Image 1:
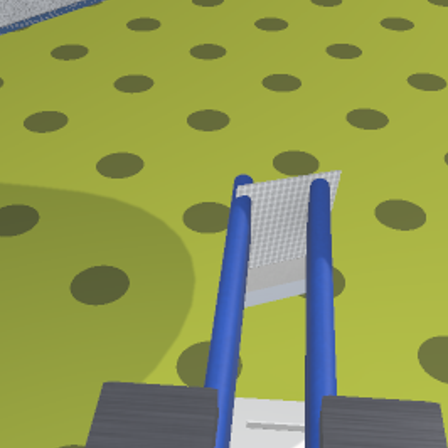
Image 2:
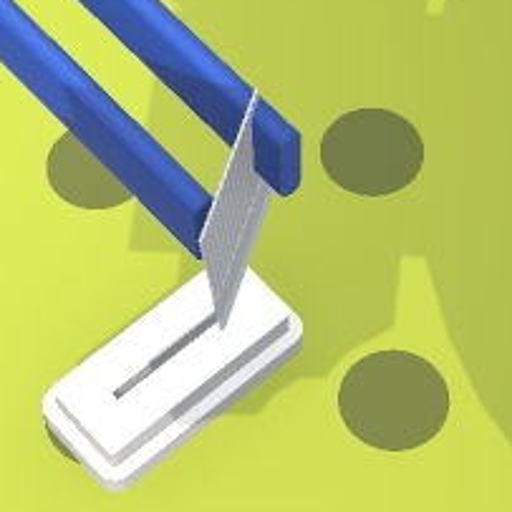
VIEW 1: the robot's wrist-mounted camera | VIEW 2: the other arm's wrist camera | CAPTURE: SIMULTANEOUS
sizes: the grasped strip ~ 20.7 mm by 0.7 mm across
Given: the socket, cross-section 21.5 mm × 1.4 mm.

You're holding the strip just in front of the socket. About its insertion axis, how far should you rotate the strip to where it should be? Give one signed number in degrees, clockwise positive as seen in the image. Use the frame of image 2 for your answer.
+30°
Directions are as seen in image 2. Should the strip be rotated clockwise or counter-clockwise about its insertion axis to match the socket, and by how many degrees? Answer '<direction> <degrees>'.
clockwise 30
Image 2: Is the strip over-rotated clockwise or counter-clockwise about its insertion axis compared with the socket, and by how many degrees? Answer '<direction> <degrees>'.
counter-clockwise 30
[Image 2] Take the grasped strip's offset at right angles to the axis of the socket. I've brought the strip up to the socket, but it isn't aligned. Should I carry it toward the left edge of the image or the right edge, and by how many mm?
The left edge, 11.4 mm
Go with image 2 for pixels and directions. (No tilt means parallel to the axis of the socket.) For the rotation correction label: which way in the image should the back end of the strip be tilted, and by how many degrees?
Right, 4°
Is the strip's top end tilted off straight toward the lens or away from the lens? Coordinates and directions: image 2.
Toward the lens, 6 degrees.
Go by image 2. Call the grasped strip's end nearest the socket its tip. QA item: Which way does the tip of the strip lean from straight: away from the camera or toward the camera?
The tip leans 6° away from the camera.
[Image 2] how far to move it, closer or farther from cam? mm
farther, 2.1 mm
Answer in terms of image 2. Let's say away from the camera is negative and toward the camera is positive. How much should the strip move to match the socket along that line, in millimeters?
-2.1 mm
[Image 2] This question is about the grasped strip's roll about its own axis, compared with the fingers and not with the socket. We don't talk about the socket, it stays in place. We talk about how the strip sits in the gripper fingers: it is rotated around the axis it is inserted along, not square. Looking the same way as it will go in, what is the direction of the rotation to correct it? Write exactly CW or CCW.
CW
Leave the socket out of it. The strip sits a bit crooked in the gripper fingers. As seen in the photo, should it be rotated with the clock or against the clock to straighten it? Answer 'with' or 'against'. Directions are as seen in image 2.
with
